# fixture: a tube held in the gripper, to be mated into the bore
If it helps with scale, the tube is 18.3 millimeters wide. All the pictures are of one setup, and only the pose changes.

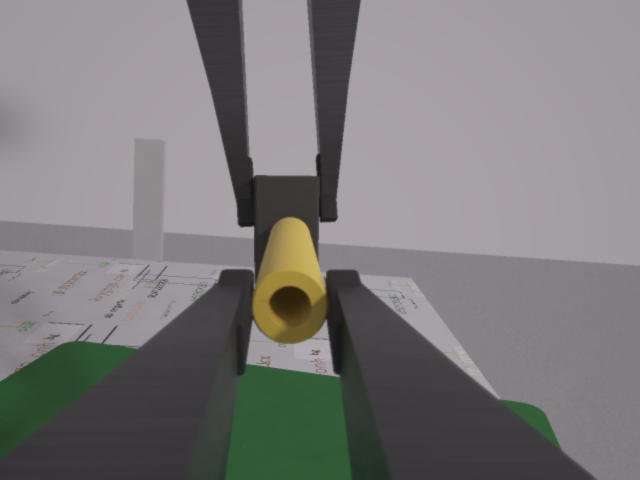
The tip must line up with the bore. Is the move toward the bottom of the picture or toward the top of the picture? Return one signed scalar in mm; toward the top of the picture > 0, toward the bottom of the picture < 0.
0
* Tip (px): (290, 237)
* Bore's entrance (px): (290, 236)

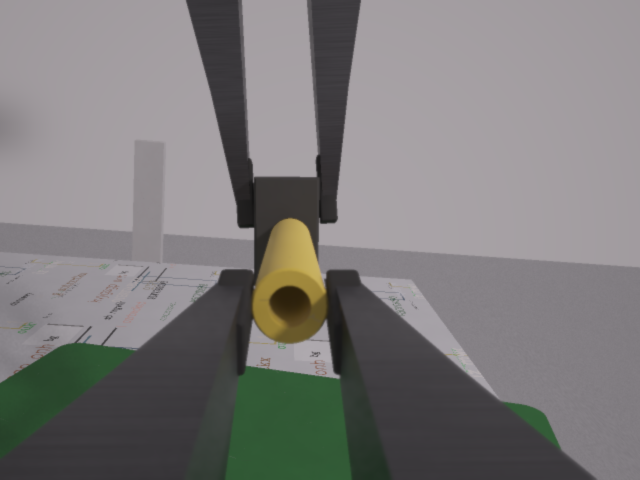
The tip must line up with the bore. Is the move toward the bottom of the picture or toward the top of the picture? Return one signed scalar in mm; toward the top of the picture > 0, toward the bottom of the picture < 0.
0
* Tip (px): (290, 238)
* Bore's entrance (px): (290, 238)

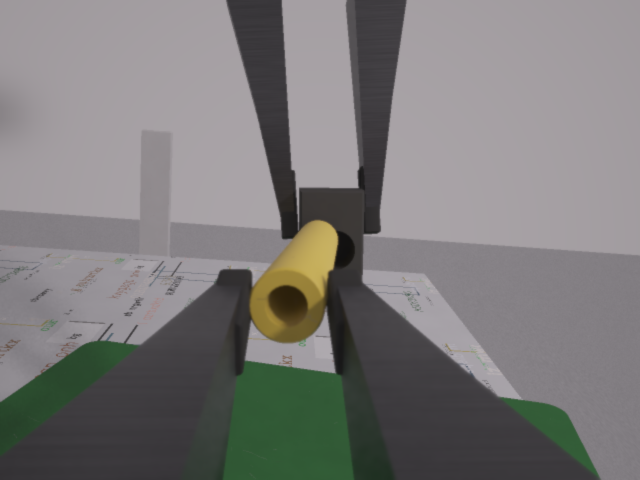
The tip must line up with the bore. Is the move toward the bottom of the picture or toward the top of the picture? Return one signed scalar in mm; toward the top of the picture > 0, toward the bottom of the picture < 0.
-5
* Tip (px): (317, 240)
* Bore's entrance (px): (335, 250)

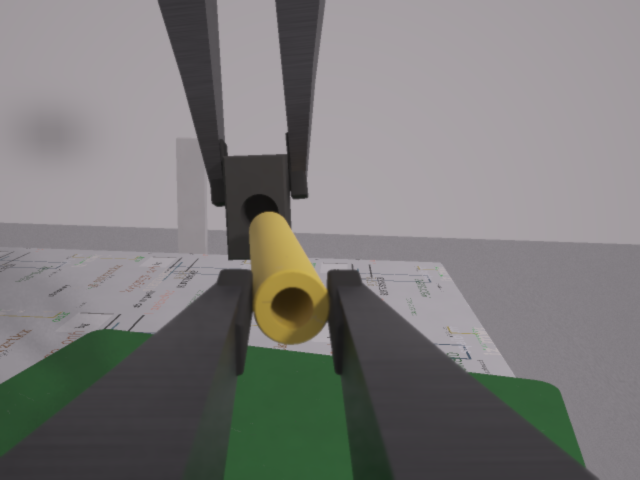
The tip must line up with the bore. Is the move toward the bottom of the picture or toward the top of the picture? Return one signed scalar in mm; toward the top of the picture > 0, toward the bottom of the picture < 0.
7
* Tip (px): (269, 231)
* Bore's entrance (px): (259, 213)

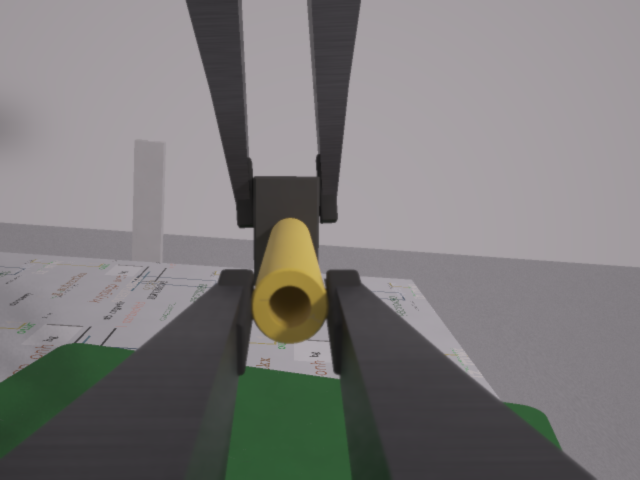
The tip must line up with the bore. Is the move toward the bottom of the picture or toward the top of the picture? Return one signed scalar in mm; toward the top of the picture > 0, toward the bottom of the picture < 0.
0
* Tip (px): (290, 237)
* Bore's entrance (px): (290, 237)

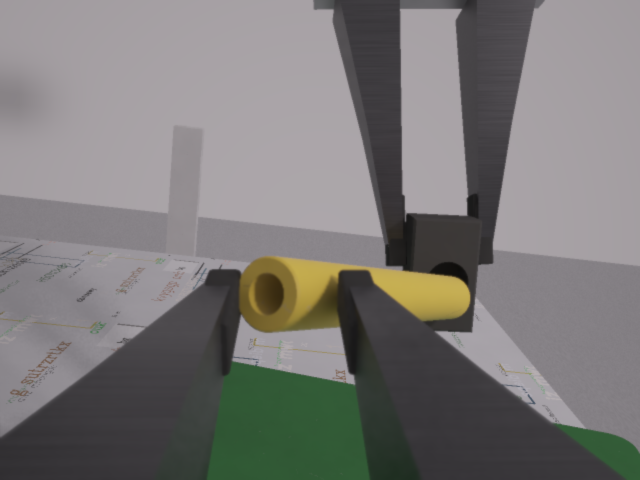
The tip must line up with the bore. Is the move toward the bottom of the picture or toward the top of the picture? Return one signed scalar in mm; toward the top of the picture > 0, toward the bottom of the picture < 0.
5
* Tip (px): (449, 297)
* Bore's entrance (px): (447, 282)

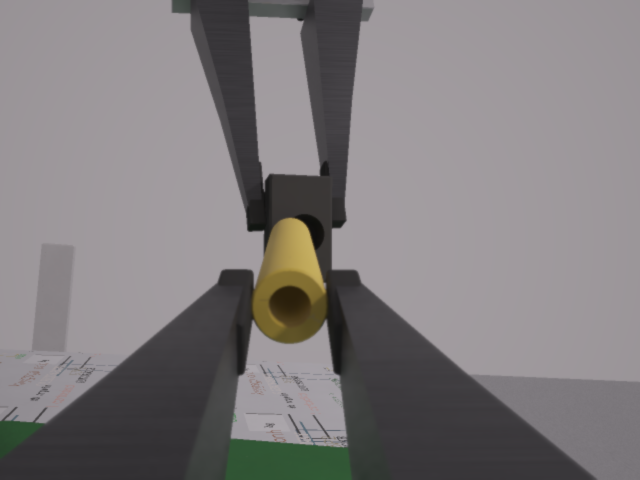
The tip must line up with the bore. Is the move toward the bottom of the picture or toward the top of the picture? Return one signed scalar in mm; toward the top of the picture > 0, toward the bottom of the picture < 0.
2
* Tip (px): (290, 237)
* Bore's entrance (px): (305, 233)
